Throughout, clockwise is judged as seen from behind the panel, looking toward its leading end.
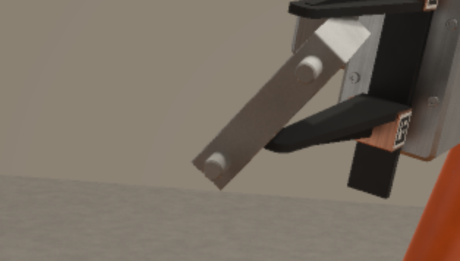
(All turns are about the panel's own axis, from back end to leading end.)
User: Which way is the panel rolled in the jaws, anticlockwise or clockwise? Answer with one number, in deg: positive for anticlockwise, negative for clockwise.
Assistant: 32
